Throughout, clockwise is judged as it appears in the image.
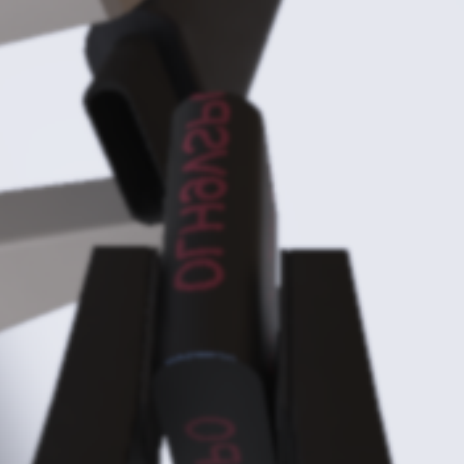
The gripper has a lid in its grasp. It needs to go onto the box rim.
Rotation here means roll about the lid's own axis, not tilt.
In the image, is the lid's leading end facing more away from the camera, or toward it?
away
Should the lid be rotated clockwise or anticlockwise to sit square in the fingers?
clockwise
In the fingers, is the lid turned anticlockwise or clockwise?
anticlockwise
